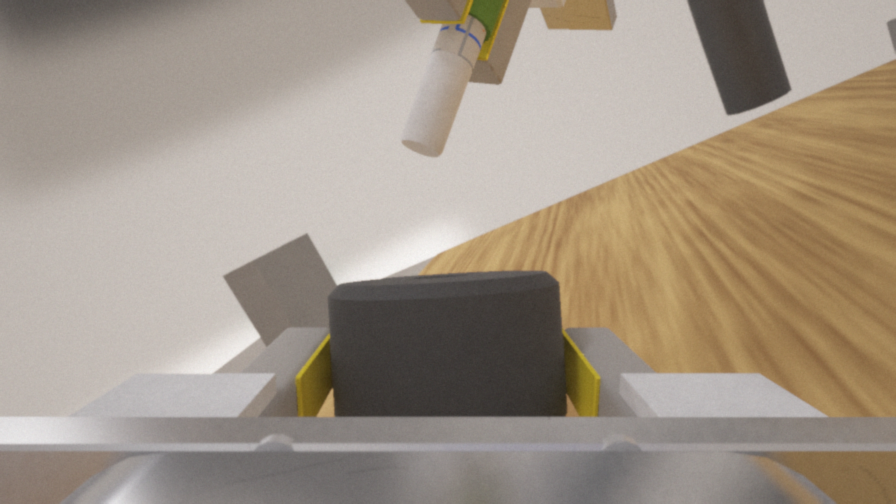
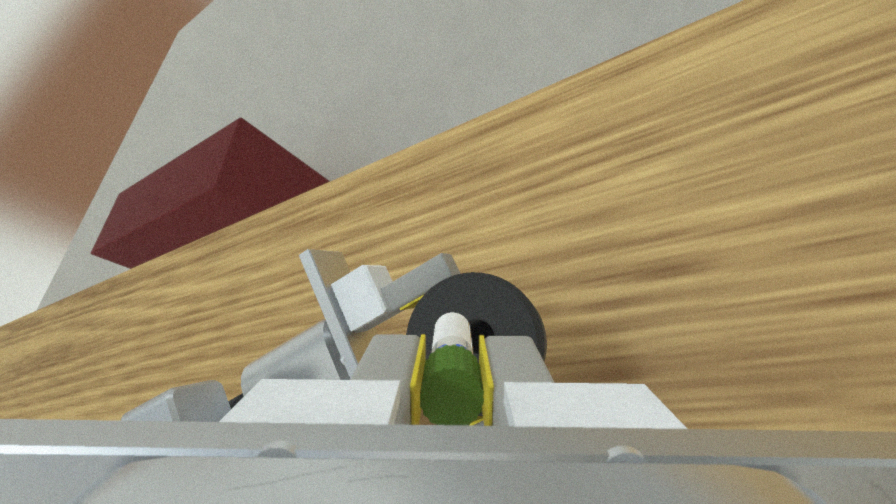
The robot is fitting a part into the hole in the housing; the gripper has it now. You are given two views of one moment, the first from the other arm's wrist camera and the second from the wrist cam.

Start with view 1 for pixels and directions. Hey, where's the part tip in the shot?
(420, 149)
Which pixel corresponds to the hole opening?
(440, 276)
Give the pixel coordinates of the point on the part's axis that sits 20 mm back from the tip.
(450, 65)
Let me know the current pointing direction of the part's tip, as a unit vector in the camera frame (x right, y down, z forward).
[-0.34, 0.94, -0.06]
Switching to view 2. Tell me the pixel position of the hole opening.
(477, 336)
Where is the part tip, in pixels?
(452, 328)
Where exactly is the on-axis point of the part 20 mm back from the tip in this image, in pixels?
(452, 355)
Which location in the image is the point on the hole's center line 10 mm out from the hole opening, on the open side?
(471, 336)
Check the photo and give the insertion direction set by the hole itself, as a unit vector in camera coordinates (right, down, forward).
[0.24, 0.19, 0.95]
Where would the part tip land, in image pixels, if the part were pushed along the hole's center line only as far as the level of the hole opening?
(471, 330)
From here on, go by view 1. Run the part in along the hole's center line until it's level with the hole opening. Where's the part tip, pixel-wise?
(427, 277)
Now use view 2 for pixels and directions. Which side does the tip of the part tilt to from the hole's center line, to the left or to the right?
left
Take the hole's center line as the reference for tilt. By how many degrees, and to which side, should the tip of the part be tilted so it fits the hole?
12° to the right
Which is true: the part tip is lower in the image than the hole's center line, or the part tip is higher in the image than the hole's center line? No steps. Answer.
higher
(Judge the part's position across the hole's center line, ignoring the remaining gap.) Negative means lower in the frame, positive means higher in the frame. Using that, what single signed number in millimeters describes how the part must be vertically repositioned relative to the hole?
-2.1 mm
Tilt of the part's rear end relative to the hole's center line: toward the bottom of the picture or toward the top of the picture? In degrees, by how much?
19 degrees down
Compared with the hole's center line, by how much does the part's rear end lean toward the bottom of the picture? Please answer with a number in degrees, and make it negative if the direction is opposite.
19
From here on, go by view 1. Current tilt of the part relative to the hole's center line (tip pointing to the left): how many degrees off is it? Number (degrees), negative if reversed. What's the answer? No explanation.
23
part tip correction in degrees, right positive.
23
